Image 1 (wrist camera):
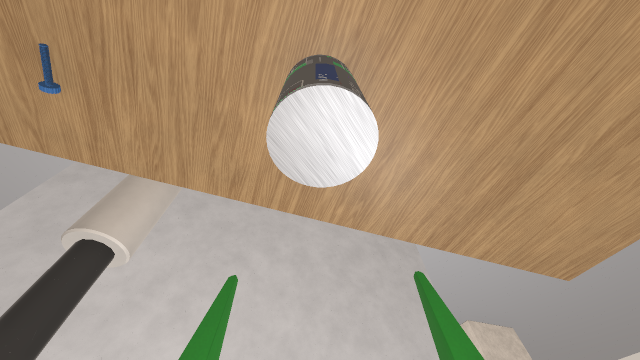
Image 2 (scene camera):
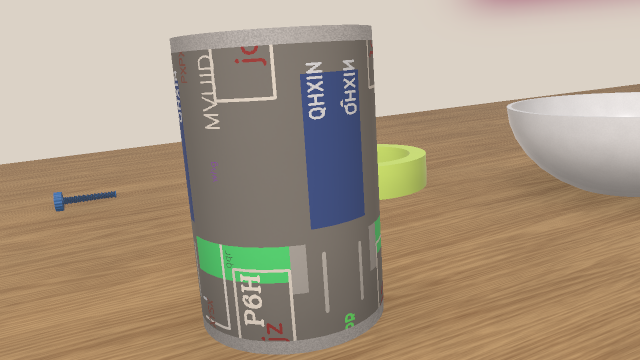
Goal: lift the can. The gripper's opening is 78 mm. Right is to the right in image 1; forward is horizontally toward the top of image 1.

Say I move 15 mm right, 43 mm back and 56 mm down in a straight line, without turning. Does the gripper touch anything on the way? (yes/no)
no
